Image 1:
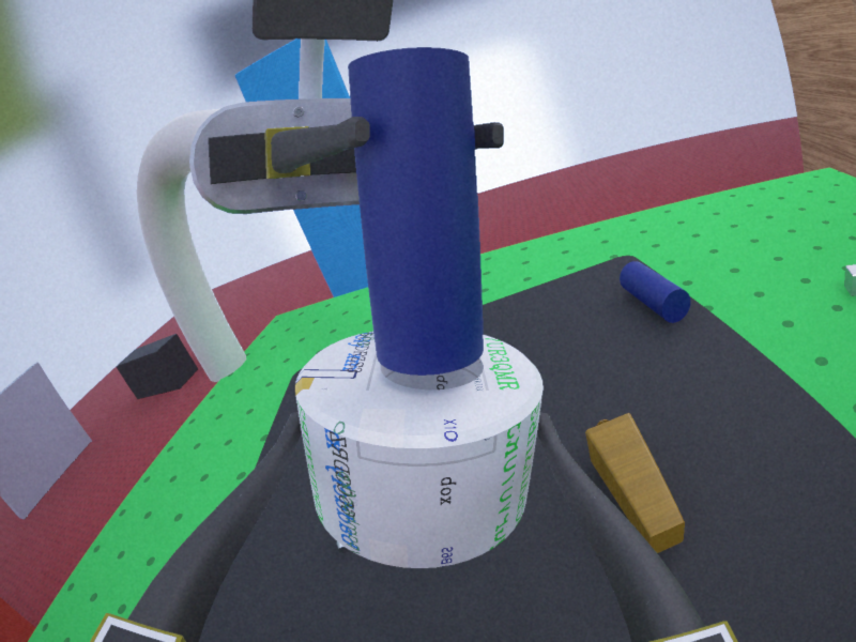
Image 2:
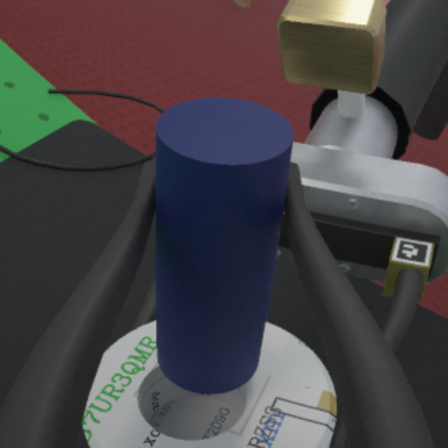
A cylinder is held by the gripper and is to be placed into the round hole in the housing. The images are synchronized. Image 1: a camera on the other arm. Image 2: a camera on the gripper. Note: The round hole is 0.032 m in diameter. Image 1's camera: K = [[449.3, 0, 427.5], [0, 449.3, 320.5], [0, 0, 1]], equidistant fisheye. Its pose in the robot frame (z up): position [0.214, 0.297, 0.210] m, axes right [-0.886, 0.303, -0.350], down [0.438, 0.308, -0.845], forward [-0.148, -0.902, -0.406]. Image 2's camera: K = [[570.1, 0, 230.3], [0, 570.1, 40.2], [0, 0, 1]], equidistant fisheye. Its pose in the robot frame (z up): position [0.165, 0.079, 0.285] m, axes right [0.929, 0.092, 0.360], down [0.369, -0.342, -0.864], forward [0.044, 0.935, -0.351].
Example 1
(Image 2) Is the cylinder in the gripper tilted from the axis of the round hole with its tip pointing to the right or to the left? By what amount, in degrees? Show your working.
Tip at (208, 354)
50 mm back along its center line: (217, 225)
If it were straight, that would be at (204, 222)
The difference has a component of 13.2 px to the right
At about 4.16 px/mm, that's 13.2 / 4.16 = 3.2 mm
Its tail end leans asin(3.2 / 50) = 4° that way, so its tip points to the left
=> left, 4°
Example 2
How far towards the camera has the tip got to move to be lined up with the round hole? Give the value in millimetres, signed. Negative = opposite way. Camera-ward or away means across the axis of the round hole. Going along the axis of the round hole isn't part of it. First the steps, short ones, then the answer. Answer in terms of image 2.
Image 2: tip at (208, 354), round hole at (192, 396)
Image 1: tip at (429, 350), round hole at (431, 364)
Let g be the gap along the axis, d the offset away from image 2's camera, and s the offset to the right in image 2
s ≈ 5.3 mm
In image 2 it looks 12.6 mm out along the axis: 0.58 g + 0.81 d - 0.02 s = 12.6
In image 1 it looks 4.0 mm out along the axis: 0.9 g - 0.39 d - 0.2 s = 4.0
Solving: g = 9.5 mm, d = 8.9 mm
=> +8.9
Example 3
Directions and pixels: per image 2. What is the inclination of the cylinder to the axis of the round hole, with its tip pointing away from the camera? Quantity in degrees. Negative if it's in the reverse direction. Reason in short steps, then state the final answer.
If it were straight, the cylinder would be seen about 40° from end-on
It's seen about 38° from end-on
Its tail end leans 40 - 38 = 2° nearer to the camera, so its tip points further from the camera
=> +2
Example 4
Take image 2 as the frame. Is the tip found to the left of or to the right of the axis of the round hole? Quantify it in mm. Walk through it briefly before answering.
Tip at (208, 354), round hole at (192, 396)
Gap along the axis ≈ 9.5 mm
Pushed straight in, it lands at (208, 373)
Its miss has a component of 17.9 px to the right
Scale that way ≈ 3.38 px/mm
Offset = 17.9 / 3.38 = 5.3 mm
=> right, 5.3 mm
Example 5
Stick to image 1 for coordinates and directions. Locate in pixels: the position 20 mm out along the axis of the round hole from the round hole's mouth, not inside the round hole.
(432, 303)
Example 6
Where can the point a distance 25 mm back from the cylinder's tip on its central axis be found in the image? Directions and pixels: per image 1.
(423, 262)
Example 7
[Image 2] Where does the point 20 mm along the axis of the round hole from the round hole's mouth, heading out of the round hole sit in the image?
(189, 355)
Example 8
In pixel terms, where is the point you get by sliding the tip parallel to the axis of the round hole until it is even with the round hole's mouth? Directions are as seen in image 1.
(429, 380)
